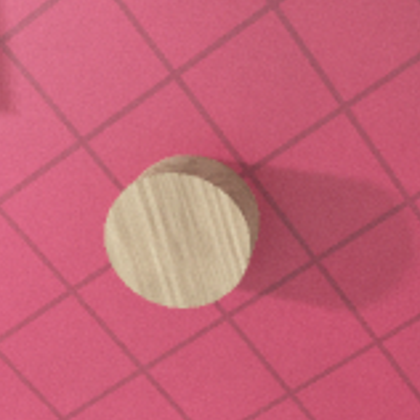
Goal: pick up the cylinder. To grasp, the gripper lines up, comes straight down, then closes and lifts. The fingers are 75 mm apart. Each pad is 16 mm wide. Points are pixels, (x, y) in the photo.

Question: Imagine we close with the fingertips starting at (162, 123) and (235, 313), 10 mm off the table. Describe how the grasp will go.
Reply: It's held firmly, and lifts cleanly.
